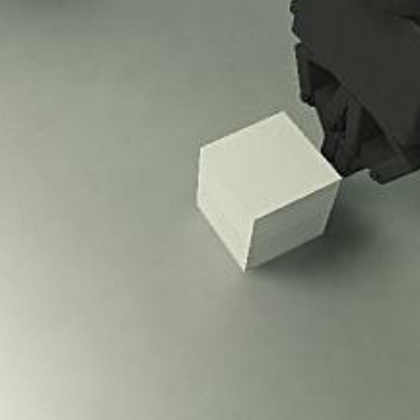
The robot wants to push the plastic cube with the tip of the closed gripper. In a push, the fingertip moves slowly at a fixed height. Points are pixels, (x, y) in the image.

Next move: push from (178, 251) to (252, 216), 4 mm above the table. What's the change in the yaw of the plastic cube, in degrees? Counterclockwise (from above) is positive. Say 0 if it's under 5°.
0
